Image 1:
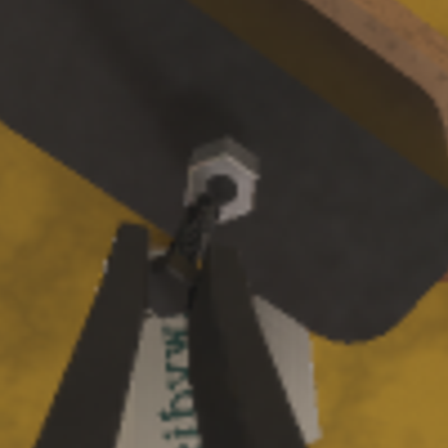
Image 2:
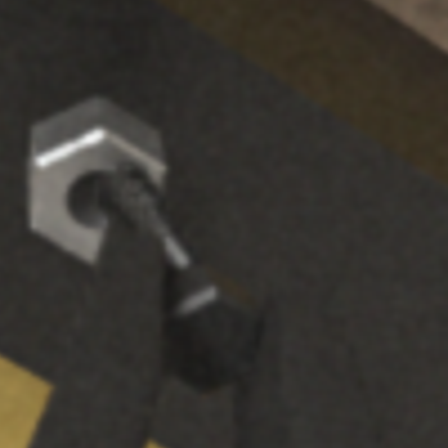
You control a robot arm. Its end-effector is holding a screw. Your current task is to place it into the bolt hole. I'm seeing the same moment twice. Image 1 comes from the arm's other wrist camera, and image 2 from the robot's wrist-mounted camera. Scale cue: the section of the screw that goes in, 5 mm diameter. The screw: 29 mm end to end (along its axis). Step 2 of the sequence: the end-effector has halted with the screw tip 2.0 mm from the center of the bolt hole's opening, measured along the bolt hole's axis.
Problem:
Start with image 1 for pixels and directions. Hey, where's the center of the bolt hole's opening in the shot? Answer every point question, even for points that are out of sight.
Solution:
(220, 190)
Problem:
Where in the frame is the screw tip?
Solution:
(207, 205)
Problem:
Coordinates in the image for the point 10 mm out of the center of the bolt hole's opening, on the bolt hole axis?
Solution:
(217, 217)
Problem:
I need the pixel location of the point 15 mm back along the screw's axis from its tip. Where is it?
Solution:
(185, 249)
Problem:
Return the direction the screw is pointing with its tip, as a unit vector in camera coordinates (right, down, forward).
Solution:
[0.19, -0.46, 0.86]
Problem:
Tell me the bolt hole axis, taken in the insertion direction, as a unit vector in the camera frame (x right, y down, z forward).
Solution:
[0.04, -0.46, 0.88]
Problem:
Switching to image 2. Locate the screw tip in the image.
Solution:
(124, 188)
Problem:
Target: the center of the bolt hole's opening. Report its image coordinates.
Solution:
(98, 199)
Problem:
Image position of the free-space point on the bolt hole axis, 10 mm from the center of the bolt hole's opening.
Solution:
(105, 252)
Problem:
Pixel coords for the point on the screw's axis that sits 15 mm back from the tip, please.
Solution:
(166, 266)
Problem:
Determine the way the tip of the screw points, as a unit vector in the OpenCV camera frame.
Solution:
[-0.27, -0.43, 0.86]
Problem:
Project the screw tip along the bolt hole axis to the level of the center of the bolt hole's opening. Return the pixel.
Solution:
(122, 178)
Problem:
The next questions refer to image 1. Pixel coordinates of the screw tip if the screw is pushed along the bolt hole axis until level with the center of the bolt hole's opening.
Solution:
(207, 200)
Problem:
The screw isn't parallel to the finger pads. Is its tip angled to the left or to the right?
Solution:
Right
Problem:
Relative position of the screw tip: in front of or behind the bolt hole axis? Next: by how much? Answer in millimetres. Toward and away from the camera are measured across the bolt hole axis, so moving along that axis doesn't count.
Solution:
Behind, 2 mm
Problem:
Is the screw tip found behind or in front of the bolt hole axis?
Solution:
Behind
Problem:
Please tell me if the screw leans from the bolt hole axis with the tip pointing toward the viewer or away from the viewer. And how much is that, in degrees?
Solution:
Toward, 1°
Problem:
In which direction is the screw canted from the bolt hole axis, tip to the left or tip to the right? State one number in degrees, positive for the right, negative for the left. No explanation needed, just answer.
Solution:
9
